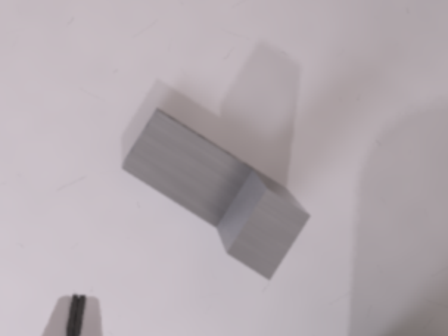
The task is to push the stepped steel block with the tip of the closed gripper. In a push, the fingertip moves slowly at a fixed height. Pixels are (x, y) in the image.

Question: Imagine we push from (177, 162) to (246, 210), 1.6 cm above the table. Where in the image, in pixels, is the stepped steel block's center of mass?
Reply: (230, 198)

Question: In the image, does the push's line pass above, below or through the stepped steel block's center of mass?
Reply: Through it

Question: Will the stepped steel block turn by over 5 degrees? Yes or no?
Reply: No
